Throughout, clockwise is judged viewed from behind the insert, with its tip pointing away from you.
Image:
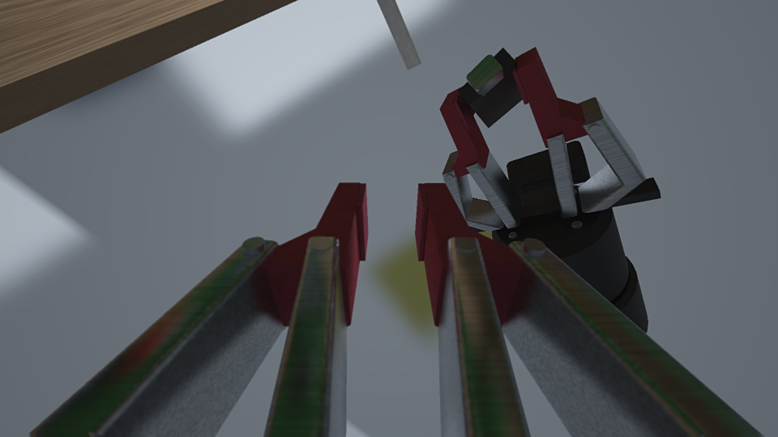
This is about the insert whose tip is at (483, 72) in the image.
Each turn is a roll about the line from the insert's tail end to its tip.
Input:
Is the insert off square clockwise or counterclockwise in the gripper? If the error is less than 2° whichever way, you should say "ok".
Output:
Clockwise
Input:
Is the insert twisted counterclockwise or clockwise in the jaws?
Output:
Clockwise
